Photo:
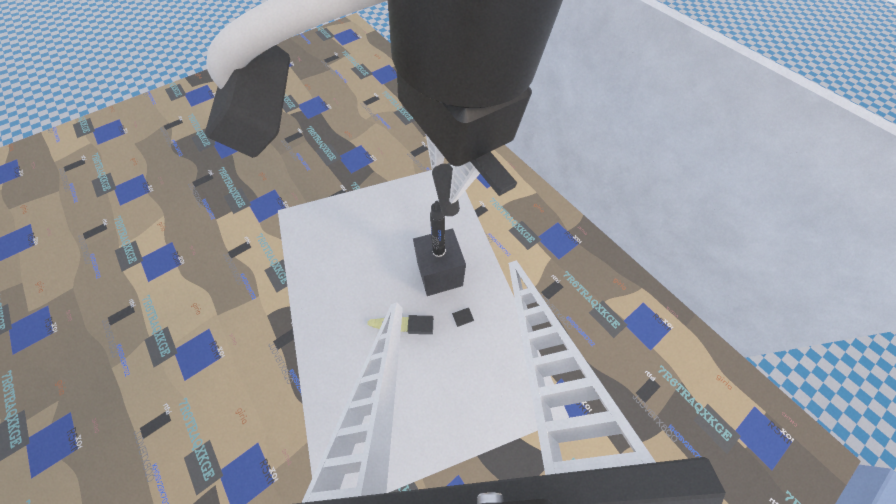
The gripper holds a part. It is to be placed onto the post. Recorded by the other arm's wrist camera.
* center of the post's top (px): [436, 202]
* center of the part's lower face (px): [450, 209]
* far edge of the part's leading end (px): [450, 201]
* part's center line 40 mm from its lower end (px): [443, 177]
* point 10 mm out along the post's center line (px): [436, 195]
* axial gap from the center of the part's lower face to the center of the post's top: 0.0014 m
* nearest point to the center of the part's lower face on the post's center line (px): [436, 201]
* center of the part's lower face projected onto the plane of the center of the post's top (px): [450, 210]
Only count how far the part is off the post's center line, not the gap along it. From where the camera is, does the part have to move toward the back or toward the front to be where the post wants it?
back
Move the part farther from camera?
Yes
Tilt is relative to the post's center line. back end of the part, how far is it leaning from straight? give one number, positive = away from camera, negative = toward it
+4°
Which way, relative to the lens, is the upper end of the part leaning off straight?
Away from the lens
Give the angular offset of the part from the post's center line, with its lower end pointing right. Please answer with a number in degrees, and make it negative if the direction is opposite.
8
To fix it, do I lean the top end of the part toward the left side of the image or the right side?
Right side
